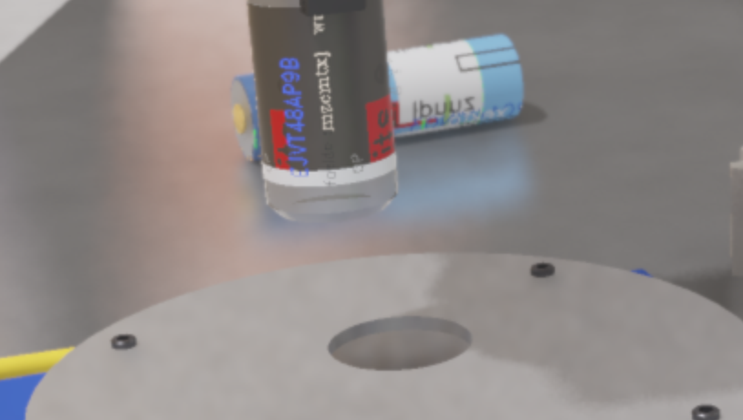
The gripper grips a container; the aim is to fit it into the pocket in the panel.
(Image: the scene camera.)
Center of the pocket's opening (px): (400, 342)
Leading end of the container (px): (333, 208)
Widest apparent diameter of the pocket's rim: 144 px
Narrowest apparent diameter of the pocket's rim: 54 px
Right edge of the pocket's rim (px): (472, 337)
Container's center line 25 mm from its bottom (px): (319, 53)
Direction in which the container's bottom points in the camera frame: [0.07, 0.94, 0.33]
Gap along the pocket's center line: 25.0 mm
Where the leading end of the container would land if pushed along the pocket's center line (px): (345, 352)
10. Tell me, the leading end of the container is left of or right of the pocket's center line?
Left
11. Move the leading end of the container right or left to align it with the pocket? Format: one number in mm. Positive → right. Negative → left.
9.1
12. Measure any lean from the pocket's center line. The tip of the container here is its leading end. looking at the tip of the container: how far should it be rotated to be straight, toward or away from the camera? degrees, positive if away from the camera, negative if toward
+4°
